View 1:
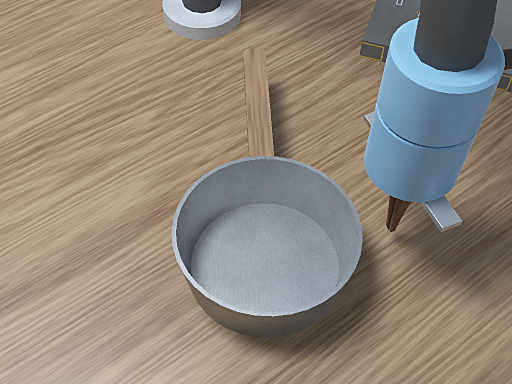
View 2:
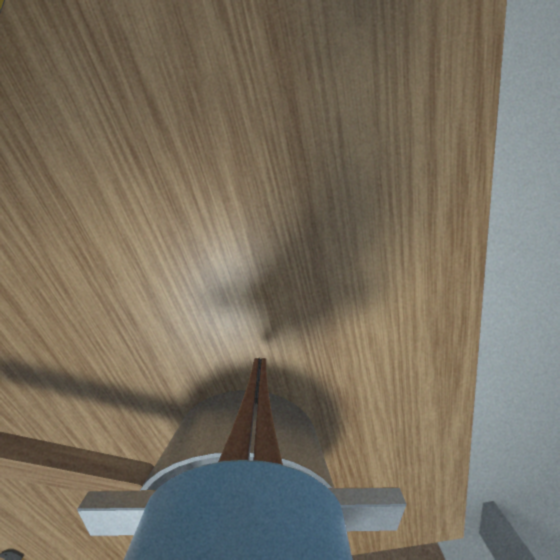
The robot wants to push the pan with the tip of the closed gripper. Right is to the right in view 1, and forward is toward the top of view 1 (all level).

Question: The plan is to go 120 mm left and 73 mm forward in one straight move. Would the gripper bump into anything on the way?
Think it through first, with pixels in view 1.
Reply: Path of the gripper's tip: [390, 228] to [254, 161]
Height above the table: 16 mm to 16 mm
After 70 mm, a finger hits the pan at [323, 173].
Answer: Yes
